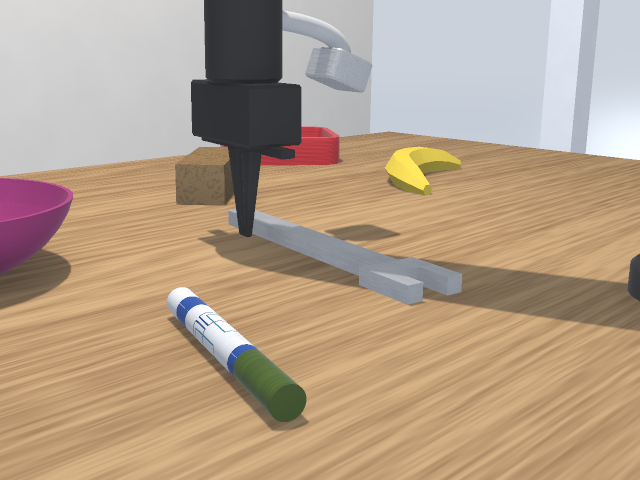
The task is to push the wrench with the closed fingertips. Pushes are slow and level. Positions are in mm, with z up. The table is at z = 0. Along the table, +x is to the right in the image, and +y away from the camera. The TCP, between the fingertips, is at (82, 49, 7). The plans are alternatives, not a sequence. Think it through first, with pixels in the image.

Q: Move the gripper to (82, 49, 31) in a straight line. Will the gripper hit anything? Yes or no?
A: Path of the gripper's tip: (245, 235) to (245, 203)
Height above the table: 7 mm to 31 mm
Nothing is in the way.
Answer: No

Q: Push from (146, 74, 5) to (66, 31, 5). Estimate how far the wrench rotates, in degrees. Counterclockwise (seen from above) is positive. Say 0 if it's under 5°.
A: Center of mass: (328, 249)
Path: (331, 230) to (220, 243)
Looking along the push, its line passes 51 mm right of the center of mass.
Pushing on the right turns it counterclockwise.
Answer: 30

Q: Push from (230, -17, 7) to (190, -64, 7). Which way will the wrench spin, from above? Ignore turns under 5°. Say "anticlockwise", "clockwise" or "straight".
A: Center of mass: (328, 249)
Path: (459, 262) to (406, 282)
Looking along the push, its line passes 87 mm left of the center of mass.
Pushing on the left turns it clockwise.
Answer: clockwise

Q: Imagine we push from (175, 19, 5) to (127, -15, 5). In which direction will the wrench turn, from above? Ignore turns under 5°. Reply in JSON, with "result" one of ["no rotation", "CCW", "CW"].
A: Center of mass: (328, 249)
Path: (373, 250) to (304, 262)
Looking along the push, its line passes 16 mm left of the center of mass.
Pushing on the left turns it clockwise.
Answer: {"result": "CW"}

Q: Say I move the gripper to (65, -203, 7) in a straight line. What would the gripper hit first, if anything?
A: Path of the gripper's tip: (245, 235) to (152, 373)
Height above the table: 7 mm to 7 mm
After 155 mm, a finger hits the marker at (194, 299).
Answer: The marker

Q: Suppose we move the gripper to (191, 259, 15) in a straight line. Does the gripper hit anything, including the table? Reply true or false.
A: Path of the gripper's tip: (245, 235) to (374, 177)
Height above the table: 7 mm to 15 mm
After 22 mm, a finger hits the wrench at (265, 223).
Answer: true

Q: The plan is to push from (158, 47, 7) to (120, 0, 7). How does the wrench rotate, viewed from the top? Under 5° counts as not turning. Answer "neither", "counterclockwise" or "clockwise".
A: Center of mass: (328, 249)
Path: (347, 237) to (294, 252)
Looking along the push, its line passes 8 mm right of the center of mass.
Pushing on the right turns it counterclockwise.
Answer: counterclockwise

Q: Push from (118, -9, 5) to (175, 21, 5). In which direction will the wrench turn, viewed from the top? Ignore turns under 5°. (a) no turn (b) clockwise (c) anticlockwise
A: Center of mass: (328, 249)
Path: (291, 259) to (373, 249)
Looking along the push, its line passes 10 mm right of the center of mass.
Pushing on the right turns it counterclockwise.
Answer: c
